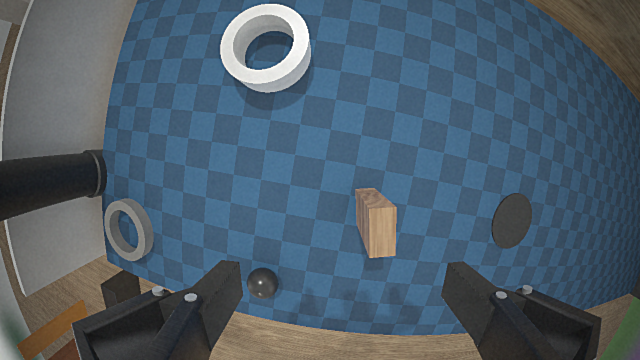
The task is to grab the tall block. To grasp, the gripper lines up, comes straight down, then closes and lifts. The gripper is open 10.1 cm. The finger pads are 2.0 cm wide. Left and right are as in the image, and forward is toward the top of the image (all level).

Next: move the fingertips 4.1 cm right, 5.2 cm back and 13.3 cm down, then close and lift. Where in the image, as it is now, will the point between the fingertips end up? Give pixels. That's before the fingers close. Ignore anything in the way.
[374, 261]

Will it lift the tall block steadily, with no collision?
No
